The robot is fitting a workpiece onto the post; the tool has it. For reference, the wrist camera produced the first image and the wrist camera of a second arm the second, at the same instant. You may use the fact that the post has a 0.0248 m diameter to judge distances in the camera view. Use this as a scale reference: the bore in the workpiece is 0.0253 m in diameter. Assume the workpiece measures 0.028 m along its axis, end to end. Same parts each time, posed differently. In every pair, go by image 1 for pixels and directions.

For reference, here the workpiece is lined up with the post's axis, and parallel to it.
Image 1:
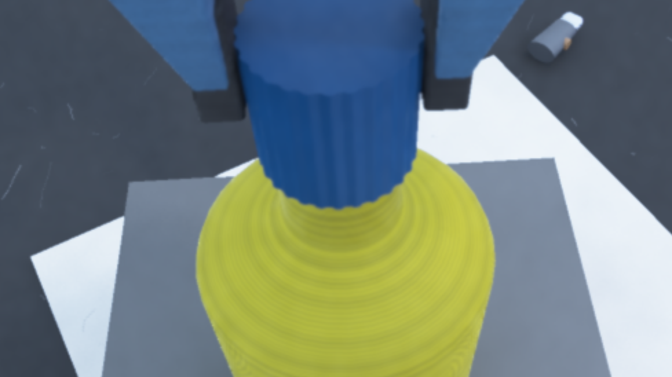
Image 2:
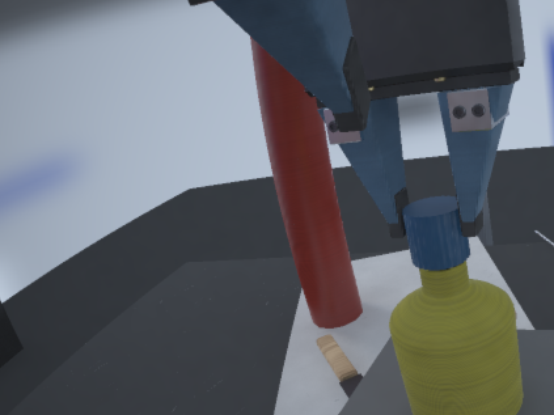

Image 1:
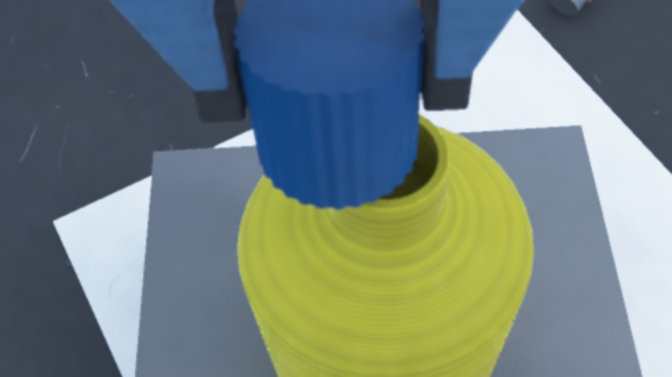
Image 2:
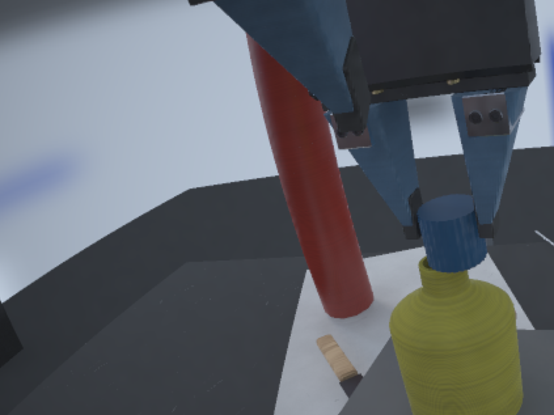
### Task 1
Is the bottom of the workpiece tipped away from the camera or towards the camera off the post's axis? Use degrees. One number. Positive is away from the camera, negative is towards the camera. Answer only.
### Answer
-5
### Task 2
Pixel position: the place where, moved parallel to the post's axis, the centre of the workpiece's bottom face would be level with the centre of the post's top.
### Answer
[338, 154]
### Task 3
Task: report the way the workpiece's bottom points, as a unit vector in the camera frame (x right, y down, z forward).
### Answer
[0.03, 0.52, 0.85]
